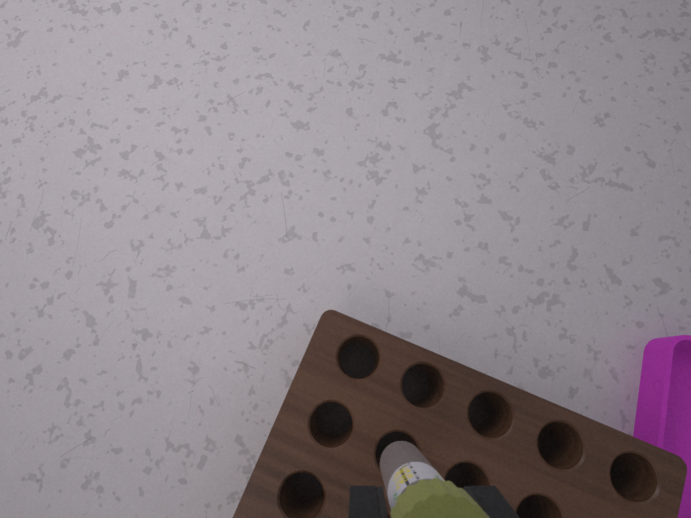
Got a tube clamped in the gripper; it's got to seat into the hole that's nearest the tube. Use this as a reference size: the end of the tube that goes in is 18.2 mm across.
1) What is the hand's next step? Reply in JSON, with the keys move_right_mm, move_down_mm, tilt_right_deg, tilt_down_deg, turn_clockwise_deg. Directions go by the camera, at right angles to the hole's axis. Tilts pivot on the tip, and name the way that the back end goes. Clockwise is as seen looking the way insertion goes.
{"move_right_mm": 0.1, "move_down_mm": -0.6, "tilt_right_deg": 0, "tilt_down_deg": 0, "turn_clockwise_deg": 0}
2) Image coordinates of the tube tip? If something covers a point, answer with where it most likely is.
(401, 464)
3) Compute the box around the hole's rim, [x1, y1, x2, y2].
[375, 431, 420, 479]
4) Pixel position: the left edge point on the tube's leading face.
(381, 464)
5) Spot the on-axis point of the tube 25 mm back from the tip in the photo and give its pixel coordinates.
(409, 478)
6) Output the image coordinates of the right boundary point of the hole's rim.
(420, 455)
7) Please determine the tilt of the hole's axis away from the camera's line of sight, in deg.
11.0
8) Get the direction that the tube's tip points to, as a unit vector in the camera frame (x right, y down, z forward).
[0.03, 0.26, 0.97]
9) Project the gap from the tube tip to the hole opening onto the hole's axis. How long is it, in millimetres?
Can't tell exactly from nearly end-on: roughly 2 to 24 mm. A side view would settle it.
